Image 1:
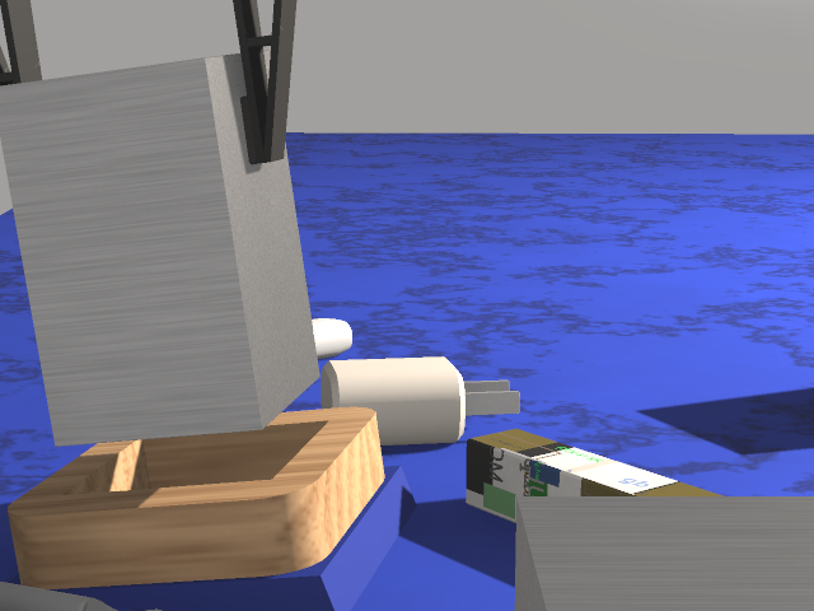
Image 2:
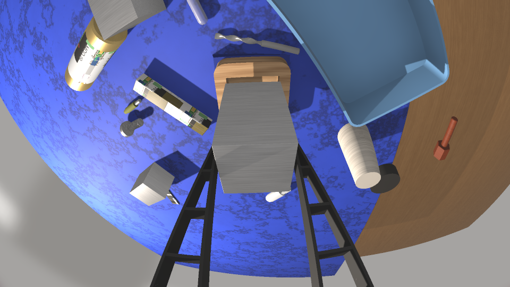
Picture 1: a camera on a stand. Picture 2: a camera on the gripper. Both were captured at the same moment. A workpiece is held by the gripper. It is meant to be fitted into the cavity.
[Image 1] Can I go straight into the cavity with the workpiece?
Yes. It's lined up and straight, so guide it straight in.
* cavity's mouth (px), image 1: (201, 456)
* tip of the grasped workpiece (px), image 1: (194, 410)
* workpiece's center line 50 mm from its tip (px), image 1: (158, 190)
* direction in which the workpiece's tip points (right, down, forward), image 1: [0.13, 0.98, 0.17]
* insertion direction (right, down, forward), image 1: [0.14, 0.98, 0.16]
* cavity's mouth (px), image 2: (253, 99)
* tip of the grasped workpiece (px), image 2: (253, 105)
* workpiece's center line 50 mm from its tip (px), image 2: (255, 142)
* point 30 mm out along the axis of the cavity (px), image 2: (254, 117)
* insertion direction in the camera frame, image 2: [-0.02, -0.68, 0.73]
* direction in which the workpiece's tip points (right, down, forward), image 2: [-0.02, -0.68, 0.73]
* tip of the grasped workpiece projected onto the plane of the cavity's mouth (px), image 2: (253, 99)
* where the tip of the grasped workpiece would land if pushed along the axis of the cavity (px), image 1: (201, 456)
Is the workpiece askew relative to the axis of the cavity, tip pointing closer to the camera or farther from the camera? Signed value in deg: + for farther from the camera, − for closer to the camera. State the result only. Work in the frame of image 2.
0
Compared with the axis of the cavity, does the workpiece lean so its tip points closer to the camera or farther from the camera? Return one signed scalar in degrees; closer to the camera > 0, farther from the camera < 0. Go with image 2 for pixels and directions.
0
